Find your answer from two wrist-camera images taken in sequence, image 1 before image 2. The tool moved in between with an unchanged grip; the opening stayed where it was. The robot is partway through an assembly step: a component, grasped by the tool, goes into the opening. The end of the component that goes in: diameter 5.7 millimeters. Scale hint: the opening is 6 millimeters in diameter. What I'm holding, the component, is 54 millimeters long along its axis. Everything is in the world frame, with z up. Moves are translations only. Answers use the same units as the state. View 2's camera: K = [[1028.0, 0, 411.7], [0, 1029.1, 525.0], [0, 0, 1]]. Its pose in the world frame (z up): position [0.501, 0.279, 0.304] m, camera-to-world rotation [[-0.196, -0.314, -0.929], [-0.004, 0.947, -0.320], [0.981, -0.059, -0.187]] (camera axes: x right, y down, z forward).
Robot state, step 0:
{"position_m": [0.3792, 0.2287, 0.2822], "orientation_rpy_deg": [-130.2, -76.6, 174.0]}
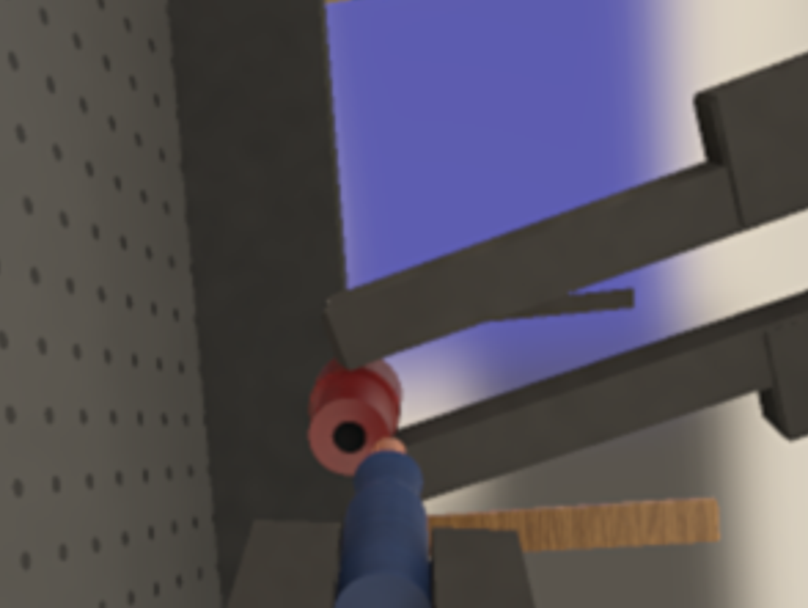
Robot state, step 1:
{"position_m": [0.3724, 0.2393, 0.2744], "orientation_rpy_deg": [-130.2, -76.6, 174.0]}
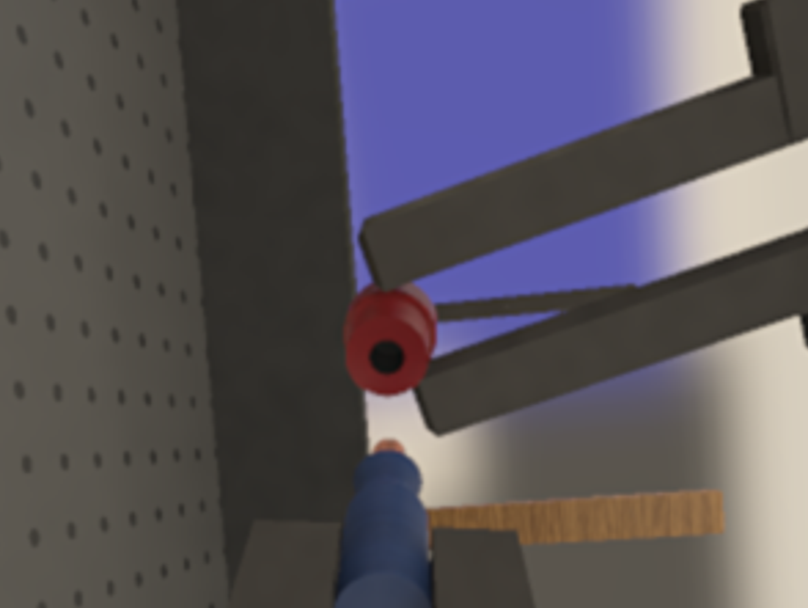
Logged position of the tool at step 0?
[0.3792, 0.2287, 0.2822]

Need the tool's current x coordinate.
0.3724
